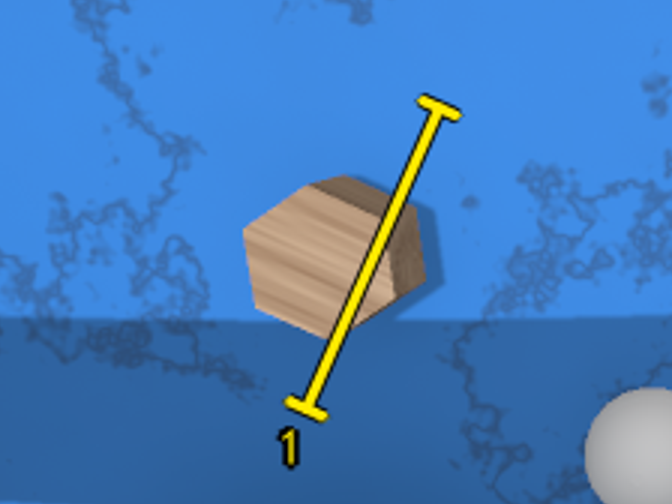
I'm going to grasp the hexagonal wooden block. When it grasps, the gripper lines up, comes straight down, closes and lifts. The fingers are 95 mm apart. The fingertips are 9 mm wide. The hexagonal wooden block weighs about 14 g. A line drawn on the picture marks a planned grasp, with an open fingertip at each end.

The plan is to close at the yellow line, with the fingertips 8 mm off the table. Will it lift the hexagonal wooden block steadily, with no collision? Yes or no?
Yes
